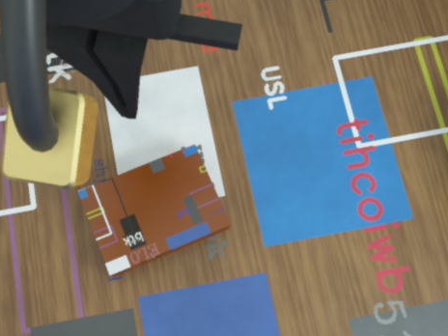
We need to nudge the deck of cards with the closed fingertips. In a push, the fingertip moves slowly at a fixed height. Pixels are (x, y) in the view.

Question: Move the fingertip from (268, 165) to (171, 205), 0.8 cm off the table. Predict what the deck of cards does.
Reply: It slides along with almost no turn.
